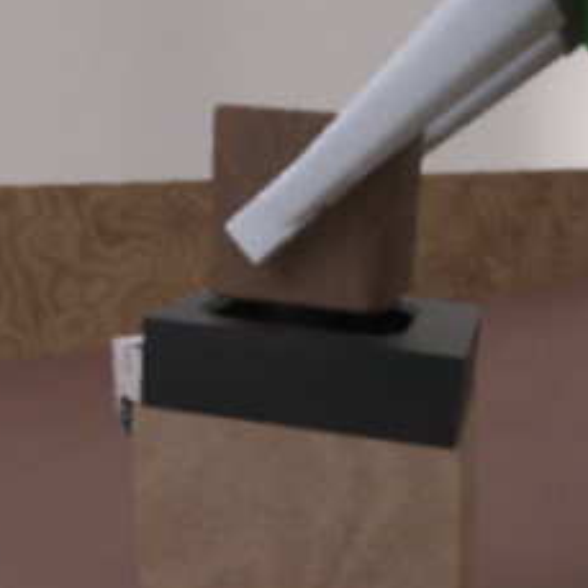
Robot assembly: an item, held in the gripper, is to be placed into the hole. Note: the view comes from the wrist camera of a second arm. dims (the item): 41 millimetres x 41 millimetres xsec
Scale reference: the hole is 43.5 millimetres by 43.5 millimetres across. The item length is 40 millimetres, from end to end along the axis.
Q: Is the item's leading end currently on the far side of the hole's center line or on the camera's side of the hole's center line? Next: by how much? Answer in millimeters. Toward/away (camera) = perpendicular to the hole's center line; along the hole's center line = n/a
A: Hard to tell from this view: somewhere between 5.0 mm to the camera's side and 9.0 mm to the far side. I'd look again from closer, or from another side.
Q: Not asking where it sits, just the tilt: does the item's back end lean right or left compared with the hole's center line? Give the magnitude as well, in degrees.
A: Left, 1.3 degrees
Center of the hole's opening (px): (315, 307)
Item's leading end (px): (314, 290)
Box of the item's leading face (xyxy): [202, 270, 412, 315]
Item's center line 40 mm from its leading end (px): (325, 113)
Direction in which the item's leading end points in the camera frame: [-0.08, 0.97, 0.22]
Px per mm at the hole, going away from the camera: 0.8
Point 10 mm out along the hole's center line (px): (319, 265)
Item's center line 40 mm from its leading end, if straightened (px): (329, 113)
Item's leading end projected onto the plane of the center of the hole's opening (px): (313, 309)
